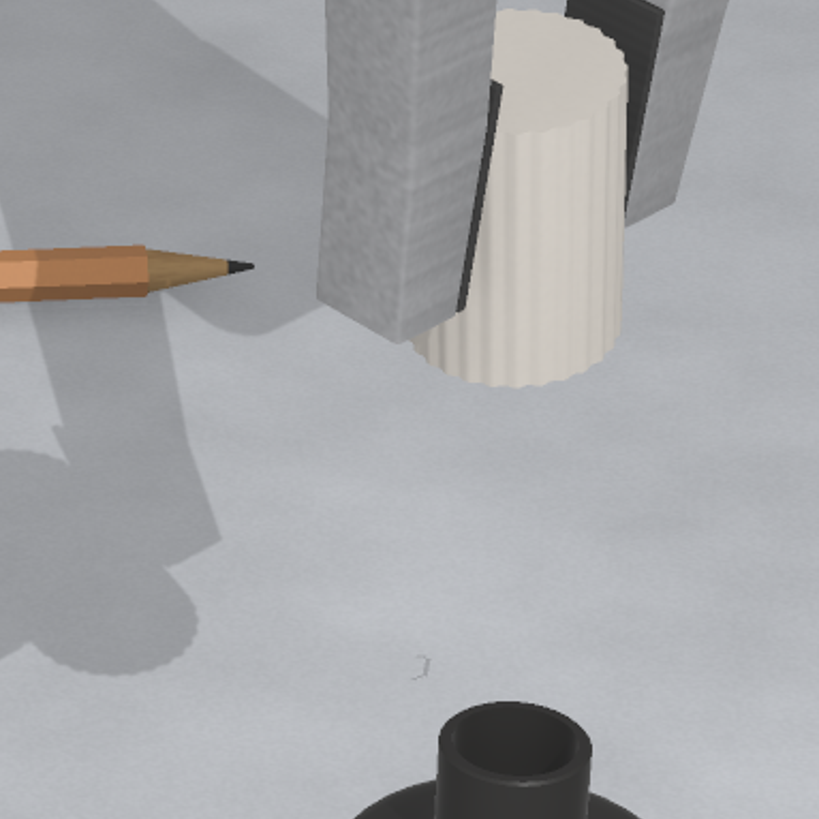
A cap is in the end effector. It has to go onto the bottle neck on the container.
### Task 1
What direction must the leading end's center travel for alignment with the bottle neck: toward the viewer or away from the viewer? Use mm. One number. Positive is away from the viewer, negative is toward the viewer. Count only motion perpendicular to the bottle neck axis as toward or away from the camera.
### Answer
-1.8
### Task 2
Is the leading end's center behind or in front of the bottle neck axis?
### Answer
Behind
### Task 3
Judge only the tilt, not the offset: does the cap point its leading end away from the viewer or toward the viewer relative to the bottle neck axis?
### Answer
Away
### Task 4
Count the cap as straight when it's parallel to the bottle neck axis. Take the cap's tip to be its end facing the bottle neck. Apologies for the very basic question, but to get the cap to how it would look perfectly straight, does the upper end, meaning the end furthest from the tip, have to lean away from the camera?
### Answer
Yes
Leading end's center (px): (512, 321)
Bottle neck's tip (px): (515, 741)
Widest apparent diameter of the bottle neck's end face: 154 px
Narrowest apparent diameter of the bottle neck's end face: 83 px
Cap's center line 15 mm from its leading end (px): (512, 185)
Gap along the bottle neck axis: 43.7 mm
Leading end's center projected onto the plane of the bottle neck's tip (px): (488, 728)
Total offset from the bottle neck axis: 3.2 mm
